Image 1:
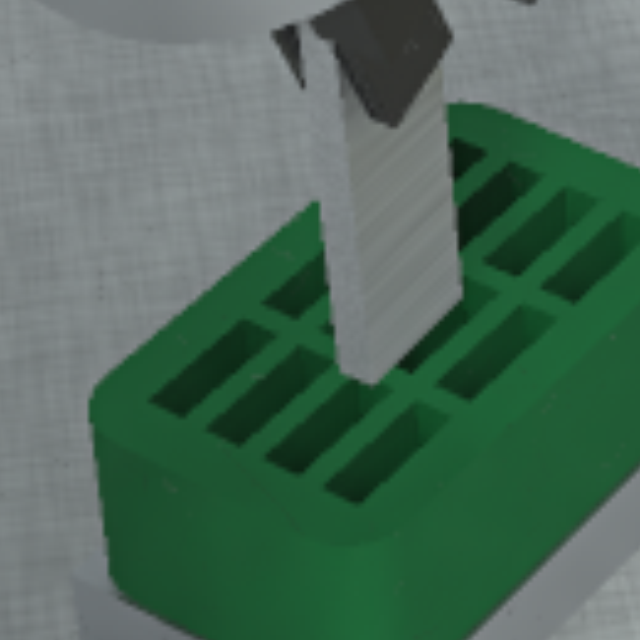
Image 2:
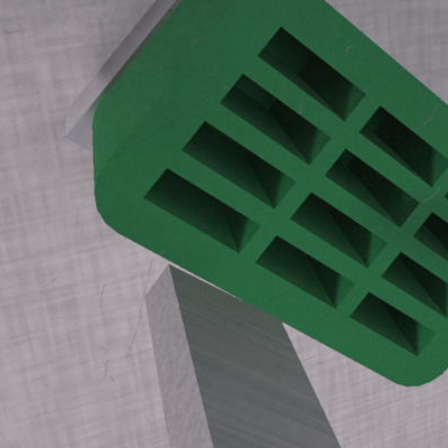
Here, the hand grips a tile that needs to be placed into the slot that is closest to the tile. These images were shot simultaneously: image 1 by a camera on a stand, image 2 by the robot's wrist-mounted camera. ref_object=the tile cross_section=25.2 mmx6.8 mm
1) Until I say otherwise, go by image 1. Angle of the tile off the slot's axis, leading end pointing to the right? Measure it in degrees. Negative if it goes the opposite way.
2

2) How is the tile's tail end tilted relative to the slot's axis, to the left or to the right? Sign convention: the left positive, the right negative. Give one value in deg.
2

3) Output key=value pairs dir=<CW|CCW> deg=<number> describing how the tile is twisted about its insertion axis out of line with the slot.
dir=CCW deg=2

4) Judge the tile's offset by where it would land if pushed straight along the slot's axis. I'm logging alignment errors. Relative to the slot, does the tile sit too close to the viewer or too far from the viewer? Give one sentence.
It sits too close to the viewer.

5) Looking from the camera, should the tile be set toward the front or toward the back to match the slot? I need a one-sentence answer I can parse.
It should be set toward the back.
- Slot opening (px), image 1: (387, 452)
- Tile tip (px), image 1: (401, 335)
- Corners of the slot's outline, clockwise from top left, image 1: (320, 487), (416, 399), (453, 417), (358, 506)
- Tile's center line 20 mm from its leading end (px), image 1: (391, 240)
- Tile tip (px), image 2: (215, 308)
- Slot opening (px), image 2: (204, 212)
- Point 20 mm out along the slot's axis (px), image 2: (222, 263)
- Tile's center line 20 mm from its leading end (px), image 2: (241, 385)
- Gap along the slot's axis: 28.1 mm
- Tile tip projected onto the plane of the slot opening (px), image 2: (192, 228)
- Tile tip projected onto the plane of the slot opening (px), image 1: (408, 461)
